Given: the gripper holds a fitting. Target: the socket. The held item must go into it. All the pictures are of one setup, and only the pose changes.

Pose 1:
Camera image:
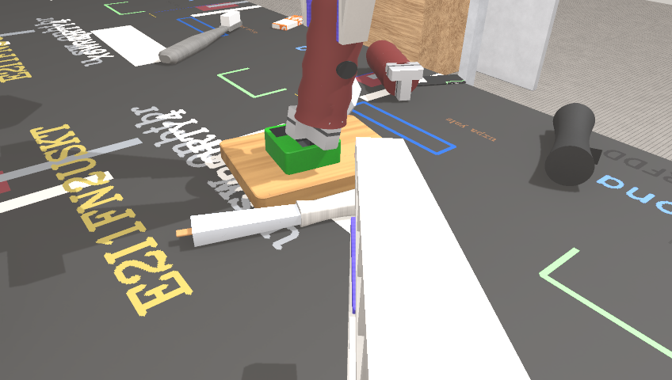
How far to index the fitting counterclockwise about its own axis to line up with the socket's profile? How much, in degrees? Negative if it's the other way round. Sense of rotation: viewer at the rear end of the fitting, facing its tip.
-10.3
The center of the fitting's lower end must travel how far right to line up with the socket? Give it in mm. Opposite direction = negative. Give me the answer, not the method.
-7
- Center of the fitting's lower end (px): (316, 140)
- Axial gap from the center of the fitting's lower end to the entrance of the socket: 2 mm

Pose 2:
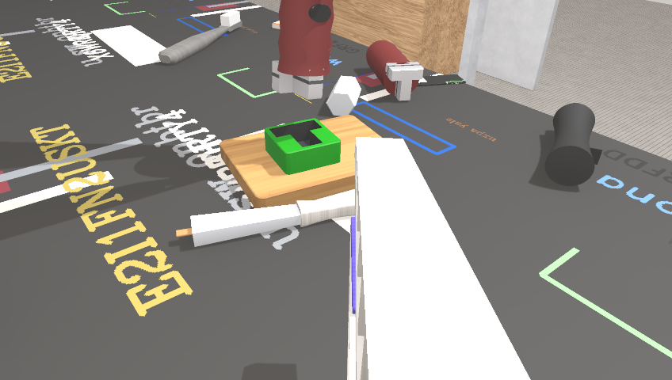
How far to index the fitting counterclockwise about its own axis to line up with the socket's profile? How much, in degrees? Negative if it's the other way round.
-6.0
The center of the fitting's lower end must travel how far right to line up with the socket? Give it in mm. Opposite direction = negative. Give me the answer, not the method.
-1
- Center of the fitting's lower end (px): (303, 93)
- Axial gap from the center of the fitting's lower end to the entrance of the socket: 20 mm

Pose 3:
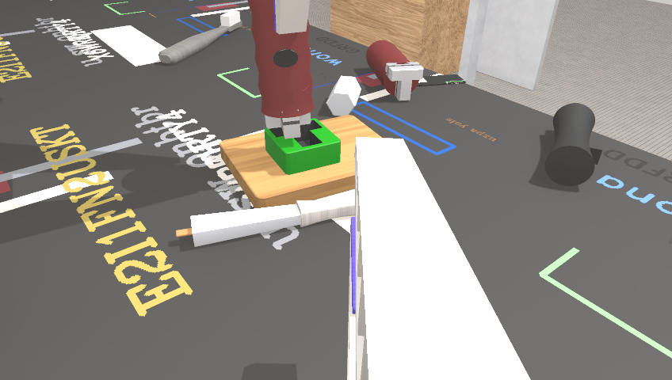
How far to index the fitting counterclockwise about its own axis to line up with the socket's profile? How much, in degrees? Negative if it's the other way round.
16.2
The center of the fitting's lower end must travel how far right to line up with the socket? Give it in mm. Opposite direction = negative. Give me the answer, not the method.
6
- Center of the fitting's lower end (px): (289, 129)
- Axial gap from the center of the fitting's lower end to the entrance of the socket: 4 mm

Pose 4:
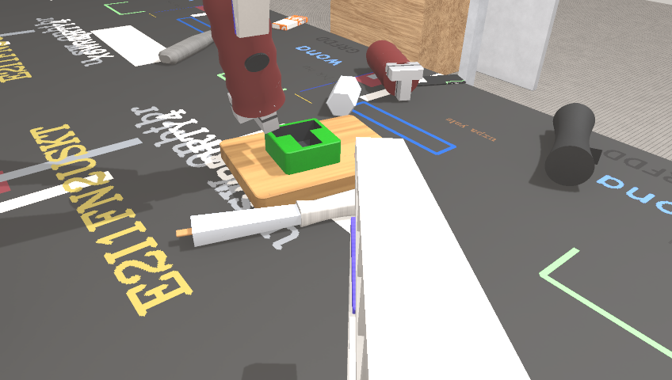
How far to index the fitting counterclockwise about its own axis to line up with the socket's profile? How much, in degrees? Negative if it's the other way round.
-1.5
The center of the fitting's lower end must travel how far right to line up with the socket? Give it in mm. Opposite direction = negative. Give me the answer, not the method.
19
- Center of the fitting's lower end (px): (263, 119)
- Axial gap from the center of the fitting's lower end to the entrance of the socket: 7 mm

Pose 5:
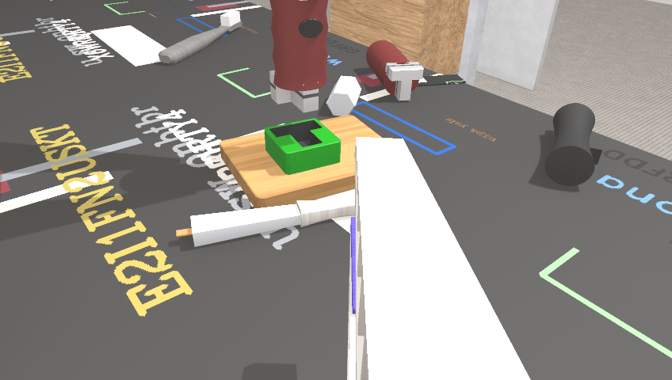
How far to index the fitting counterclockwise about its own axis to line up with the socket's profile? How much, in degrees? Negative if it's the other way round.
0.0
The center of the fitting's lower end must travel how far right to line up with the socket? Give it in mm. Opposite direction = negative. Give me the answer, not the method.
0
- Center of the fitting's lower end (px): (301, 103)
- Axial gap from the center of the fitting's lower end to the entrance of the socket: 16 mm

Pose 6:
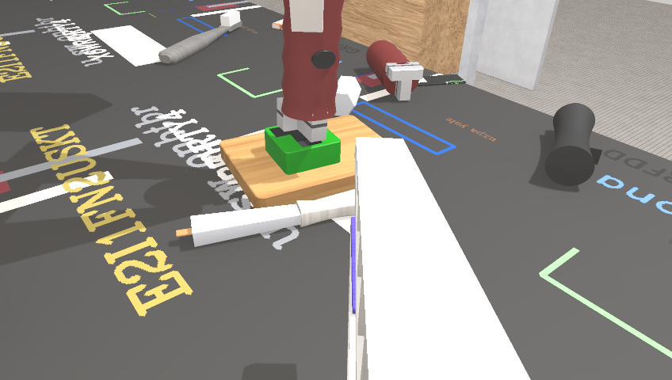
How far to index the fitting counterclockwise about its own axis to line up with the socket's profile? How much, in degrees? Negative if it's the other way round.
-1.1
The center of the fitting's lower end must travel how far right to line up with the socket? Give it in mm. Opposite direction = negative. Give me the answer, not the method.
-3
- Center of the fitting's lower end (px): (307, 131)
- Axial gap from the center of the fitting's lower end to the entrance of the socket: 7 mm

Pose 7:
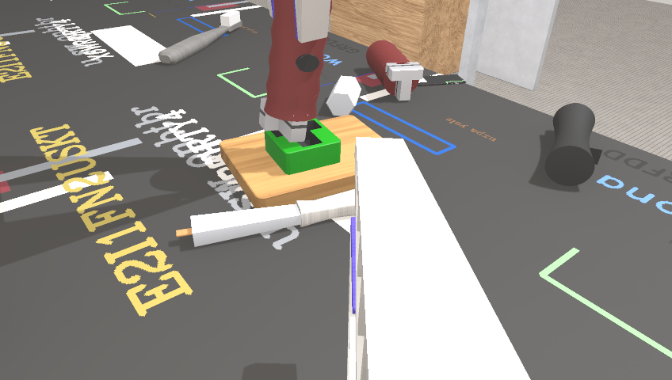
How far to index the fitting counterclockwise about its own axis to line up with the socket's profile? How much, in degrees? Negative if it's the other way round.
0.0
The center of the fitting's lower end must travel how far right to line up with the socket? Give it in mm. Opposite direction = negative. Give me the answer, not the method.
7
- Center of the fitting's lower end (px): (288, 132)
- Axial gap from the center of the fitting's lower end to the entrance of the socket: 3 mm

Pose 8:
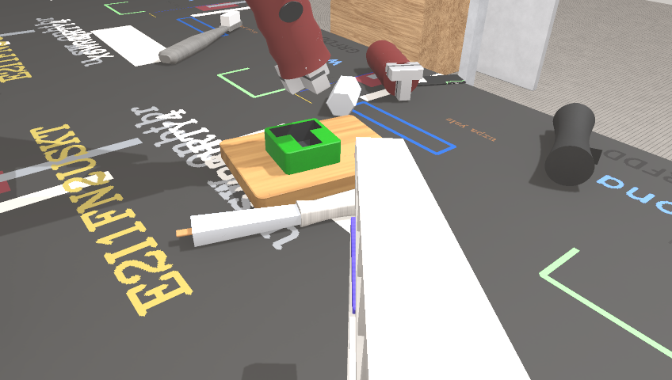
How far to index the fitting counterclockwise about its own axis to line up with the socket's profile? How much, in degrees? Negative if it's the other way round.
0.0
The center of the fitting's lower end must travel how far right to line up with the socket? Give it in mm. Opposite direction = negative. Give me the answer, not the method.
-6
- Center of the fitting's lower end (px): (314, 85)
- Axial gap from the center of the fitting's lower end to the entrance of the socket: 24 mm
